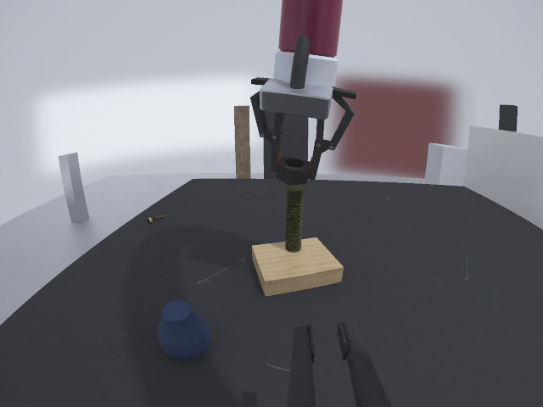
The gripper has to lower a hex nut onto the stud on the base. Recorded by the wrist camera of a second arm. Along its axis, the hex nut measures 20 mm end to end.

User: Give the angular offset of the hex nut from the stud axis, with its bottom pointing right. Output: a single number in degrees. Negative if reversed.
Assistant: -6
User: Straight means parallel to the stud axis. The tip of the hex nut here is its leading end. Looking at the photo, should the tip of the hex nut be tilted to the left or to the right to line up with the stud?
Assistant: To the right.
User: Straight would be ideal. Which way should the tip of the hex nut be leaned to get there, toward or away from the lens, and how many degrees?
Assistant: Toward the lens, 17°
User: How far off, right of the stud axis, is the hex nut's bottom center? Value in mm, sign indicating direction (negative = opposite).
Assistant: -3
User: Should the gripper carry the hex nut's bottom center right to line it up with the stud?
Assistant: yes
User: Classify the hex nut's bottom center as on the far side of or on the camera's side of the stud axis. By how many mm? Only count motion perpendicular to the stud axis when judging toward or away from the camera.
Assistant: Unclear from this view: somewhere between 20 mm to the camera's side and 2 mm to the far side. A closer look or another angle would help.
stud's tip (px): (294, 187)
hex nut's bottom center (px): (292, 177)
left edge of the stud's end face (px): (286, 187)
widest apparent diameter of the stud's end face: 16 px
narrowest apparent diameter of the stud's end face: 4 px
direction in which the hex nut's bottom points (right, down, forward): [-0.07, 0.81, 0.59]
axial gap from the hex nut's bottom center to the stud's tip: 17 mm
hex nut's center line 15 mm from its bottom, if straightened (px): (293, 165)
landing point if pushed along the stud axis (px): (292, 189)
